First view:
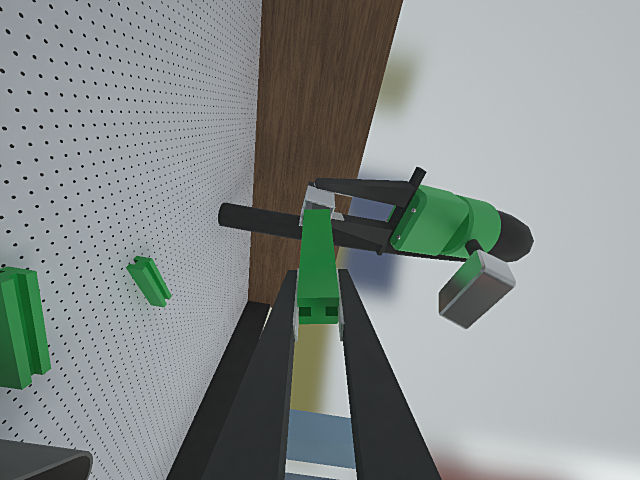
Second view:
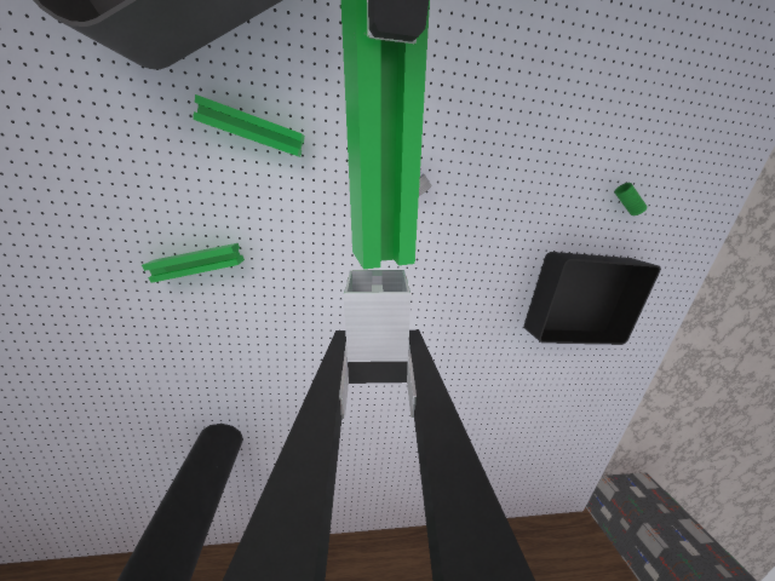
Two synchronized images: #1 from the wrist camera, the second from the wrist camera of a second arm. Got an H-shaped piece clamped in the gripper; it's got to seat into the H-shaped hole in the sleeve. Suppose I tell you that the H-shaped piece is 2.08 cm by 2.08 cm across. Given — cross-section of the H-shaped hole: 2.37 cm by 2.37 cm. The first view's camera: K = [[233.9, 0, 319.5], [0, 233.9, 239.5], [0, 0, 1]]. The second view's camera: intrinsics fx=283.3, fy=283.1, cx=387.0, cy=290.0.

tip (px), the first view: (316, 220)
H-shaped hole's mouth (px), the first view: (316, 216)
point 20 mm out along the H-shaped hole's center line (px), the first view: (315, 228)
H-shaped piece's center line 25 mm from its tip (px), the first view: (317, 236)
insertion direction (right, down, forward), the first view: [0.02, -0.56, 0.83]
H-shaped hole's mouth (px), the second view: (377, 280)
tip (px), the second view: (382, 257)
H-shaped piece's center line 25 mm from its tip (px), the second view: (382, 194)
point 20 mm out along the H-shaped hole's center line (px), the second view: (377, 234)
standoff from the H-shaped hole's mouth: 10 mm
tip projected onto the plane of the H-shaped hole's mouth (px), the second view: (382, 280)
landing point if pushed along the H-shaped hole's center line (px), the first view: (317, 214)
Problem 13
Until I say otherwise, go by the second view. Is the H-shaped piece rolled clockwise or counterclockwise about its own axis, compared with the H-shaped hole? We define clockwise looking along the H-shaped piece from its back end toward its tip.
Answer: counterclockwise
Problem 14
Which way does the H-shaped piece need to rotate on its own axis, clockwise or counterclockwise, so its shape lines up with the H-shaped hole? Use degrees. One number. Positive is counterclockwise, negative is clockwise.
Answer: -16
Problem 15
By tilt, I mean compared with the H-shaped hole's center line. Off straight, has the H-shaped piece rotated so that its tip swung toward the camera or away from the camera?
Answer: Away from the camera
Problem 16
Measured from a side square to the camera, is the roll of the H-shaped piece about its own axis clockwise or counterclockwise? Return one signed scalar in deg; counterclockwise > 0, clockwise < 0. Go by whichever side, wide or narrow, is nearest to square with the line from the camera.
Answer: +17
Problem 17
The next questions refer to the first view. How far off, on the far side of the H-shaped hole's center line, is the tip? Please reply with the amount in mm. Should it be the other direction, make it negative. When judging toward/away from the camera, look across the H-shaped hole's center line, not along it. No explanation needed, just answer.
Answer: -2
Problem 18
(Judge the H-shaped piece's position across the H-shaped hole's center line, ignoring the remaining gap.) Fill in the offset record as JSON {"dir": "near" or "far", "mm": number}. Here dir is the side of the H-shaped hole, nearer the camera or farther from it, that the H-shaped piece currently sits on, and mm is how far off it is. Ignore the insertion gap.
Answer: {"dir": "near", "mm": 2}
